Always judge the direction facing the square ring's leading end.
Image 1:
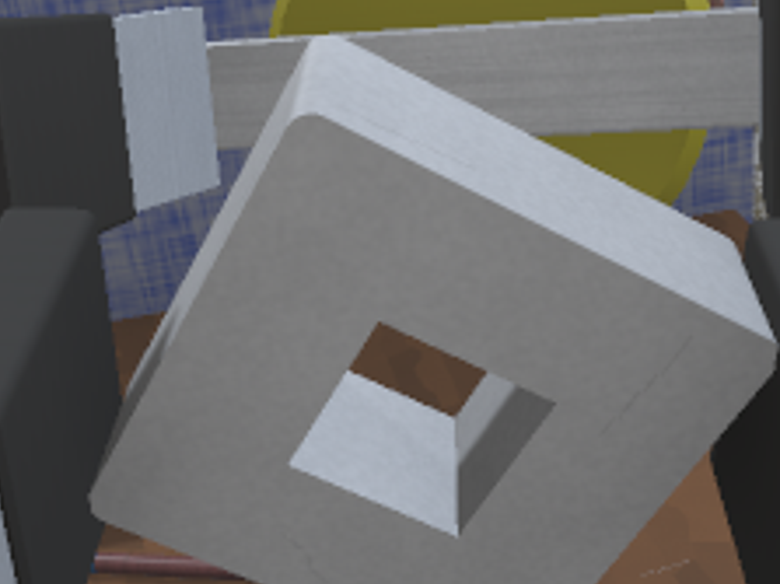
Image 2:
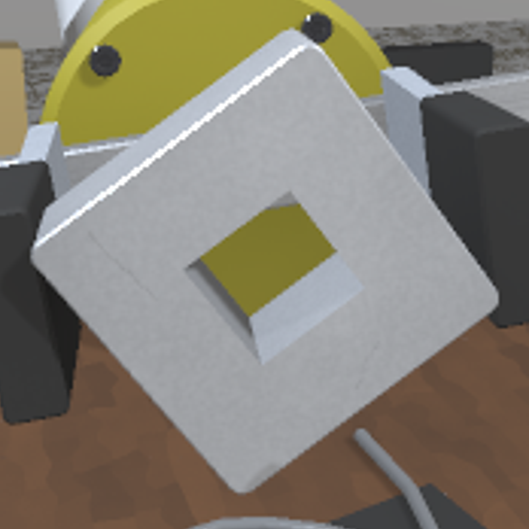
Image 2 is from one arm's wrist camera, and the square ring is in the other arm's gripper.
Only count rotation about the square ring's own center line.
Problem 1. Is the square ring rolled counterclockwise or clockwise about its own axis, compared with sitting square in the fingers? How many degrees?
Counterclockwise, 28°

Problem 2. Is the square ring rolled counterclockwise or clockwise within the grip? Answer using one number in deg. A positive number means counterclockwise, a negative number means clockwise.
28
